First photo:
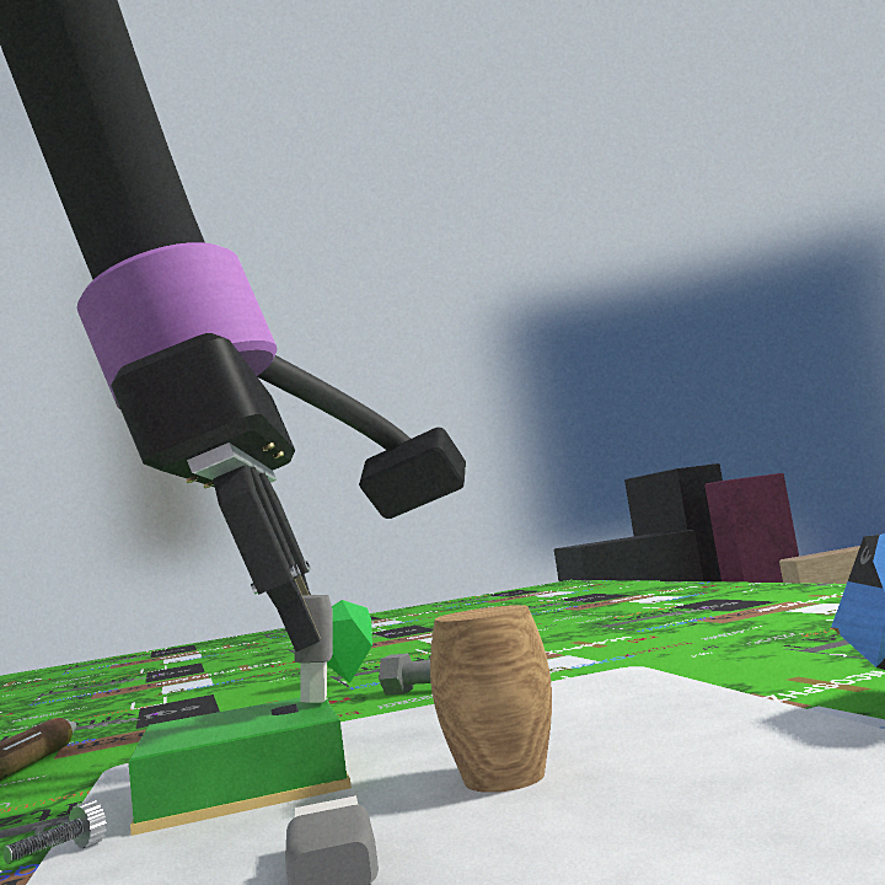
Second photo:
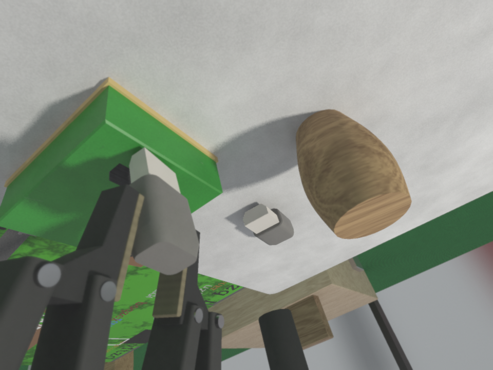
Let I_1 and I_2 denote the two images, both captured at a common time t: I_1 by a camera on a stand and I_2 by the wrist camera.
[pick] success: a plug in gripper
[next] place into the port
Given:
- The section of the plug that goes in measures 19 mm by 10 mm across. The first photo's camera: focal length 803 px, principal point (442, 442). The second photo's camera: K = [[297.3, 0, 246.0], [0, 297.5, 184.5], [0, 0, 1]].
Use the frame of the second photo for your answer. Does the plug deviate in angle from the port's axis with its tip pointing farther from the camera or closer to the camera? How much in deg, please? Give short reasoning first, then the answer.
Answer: Tip at (150, 167)
30 mm back along its center line: (161, 225)
If it were straight, that would be at (153, 230)
The difference has a component of 3.6 px closer to the camera
At about 1.63 px/mm, that's 3.6 / 1.63 = 2.2 mm
Its tail end leans asin(2.2 / 30) = 4° that way, so its tip points farther from the camera
Final answer: farther, 4°

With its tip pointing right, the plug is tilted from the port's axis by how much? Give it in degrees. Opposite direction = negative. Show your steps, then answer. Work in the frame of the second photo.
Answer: Tip at (150, 167)
30 mm back along its center line: (161, 225)
If it were straight, that would be at (153, 230)
The difference has a component of 7.9 px right
At about 3.07 px/mm, that's 7.9 / 3.07 = 2.6 mm
Its tail end leans asin(2.6 / 30) = 5° that way, so its tip points left
Final answer: -5

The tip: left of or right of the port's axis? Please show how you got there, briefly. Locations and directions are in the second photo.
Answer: Tip at (150, 167), port at (131, 180)
Gap along the axis ≈ 2.2 mm
Pushed straight in, it lands at (150, 163)
Its miss has a component of 19.1 px right
Scale that way ≈ 2.55 px/mm
Offset = 19.1 / 2.55 = 7.5 mm
Final answer: right

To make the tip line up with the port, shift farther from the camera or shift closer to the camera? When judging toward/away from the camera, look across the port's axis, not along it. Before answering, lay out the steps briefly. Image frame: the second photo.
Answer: The second photo: tip at (150, 167), port at (131, 180)
The first photo: tip at (314, 698), port at (284, 710)
Let g be the gap along the axis, d the offset away from the second photo's camera, and s the offset to the right in the second photo
s ≈ 7.5 mm
In the second photo it looks -5.5 mm out along the axis: 0.74 g + 0.67 d - 0.02 s = -5.5
In the first photo it looks 2.4 mm out along the axis: 0.98 g - 0.11 d - 0.13 s = 2.4
Solving: g = 2.3 mm, d = -10.5 mm
Final answer: farther

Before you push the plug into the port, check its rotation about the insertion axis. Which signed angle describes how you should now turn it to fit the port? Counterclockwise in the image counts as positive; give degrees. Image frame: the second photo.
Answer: +10°

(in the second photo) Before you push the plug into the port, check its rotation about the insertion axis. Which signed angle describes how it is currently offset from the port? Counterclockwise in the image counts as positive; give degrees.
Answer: -10°
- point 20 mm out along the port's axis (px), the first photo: (279, 662)
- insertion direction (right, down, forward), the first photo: [0.14, 0.98, -0.11]
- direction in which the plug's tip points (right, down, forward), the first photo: [0.02, 0.99, -0.12]
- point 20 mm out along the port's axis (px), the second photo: (131, 219)
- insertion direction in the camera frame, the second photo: [-0.23, -0.75, 0.62]
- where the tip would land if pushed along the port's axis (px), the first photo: (314, 704)
